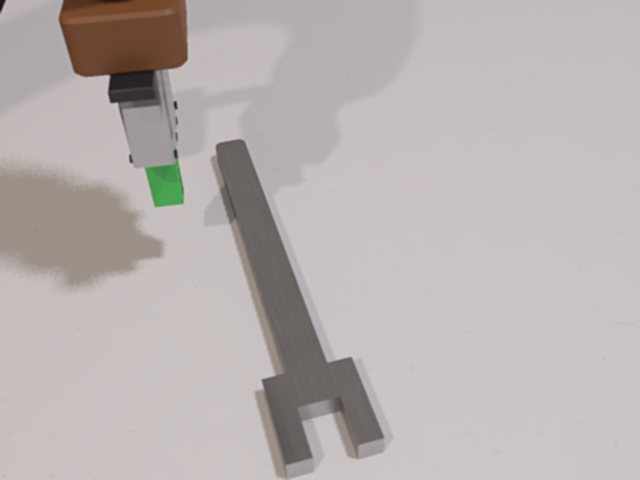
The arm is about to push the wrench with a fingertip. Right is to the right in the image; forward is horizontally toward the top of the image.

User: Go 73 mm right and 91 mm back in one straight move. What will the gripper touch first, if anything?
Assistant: Nothing
